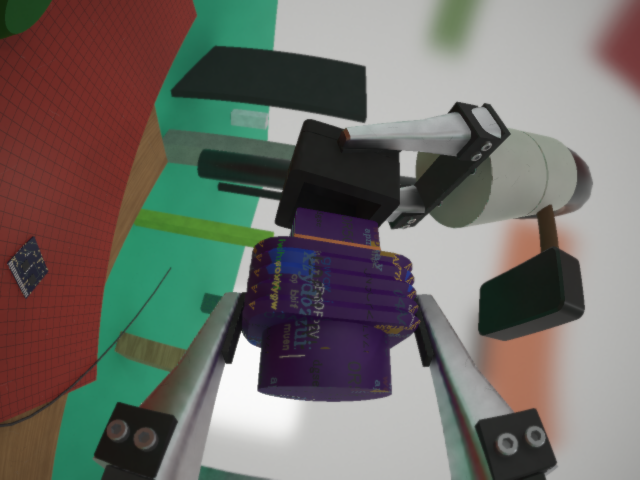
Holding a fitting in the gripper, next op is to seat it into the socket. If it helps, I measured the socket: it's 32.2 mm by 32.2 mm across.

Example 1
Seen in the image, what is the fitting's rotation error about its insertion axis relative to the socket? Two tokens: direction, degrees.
anticlockwise 3
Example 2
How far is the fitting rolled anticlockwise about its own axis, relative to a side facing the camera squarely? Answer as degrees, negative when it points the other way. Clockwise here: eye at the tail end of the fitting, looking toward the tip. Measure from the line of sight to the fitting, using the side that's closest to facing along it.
-14
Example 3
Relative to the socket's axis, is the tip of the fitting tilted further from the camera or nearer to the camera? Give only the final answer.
Further
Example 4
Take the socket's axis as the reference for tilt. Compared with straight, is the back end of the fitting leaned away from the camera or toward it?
Toward the camera
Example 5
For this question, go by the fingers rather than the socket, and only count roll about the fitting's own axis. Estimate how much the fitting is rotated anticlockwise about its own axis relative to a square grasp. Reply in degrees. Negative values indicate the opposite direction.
-15
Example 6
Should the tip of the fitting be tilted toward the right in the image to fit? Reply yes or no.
yes
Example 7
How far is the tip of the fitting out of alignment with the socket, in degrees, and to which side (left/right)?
6 degrees, left
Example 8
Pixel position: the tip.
[327, 236]
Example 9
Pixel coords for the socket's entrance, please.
[331, 213]
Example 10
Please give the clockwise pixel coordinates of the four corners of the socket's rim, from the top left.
[304, 181], [381, 204], [353, 239], [288, 222]
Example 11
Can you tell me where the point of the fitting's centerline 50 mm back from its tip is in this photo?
[325, 357]
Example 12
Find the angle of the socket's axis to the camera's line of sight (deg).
57°
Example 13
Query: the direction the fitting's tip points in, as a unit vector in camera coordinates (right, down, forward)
[0.02, -0.81, 0.58]
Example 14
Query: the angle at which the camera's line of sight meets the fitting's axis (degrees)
54°
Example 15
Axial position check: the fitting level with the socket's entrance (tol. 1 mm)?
No
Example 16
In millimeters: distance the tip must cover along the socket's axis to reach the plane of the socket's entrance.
11.2 mm
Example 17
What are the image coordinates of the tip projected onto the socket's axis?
[328, 236]
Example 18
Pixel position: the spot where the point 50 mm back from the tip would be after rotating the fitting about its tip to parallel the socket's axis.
[309, 359]
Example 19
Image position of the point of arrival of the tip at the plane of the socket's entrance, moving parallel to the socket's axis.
[331, 214]
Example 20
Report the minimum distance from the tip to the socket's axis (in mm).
0.3 mm
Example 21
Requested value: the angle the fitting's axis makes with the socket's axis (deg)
10°
